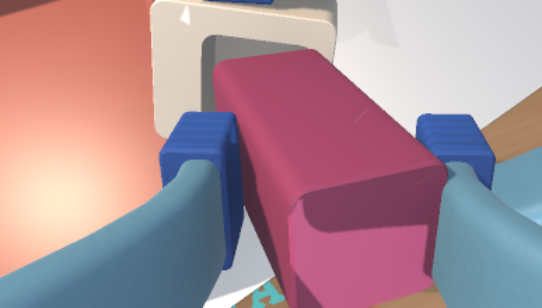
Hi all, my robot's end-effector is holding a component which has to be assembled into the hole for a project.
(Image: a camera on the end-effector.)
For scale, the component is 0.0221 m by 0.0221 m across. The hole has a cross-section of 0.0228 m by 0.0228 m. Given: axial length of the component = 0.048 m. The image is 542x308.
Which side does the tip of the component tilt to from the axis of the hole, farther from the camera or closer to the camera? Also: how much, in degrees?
11° farther
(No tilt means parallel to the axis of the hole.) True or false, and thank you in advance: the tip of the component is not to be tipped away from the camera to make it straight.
True
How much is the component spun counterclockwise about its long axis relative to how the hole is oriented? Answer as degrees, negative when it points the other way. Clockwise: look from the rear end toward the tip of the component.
7
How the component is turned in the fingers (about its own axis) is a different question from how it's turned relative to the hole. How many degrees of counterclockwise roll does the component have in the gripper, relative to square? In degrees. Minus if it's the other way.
1
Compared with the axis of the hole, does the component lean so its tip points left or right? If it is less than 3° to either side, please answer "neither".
Left
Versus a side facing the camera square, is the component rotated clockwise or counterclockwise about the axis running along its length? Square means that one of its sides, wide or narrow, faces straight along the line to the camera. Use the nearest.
Clockwise
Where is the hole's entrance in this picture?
(255, 90)
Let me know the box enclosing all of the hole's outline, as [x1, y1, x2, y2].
[200, 32, 316, 142]
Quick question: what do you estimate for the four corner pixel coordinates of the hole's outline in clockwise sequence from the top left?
(201, 32), (316, 47), (303, 142), (200, 129)
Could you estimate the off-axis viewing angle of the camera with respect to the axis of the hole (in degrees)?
29
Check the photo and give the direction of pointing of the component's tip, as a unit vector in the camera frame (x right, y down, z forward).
[-0.36, -0.43, 0.83]
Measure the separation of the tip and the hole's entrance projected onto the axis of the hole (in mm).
5
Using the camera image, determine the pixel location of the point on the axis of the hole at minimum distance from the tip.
(252, 102)
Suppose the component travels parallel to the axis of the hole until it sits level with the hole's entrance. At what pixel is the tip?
(273, 93)
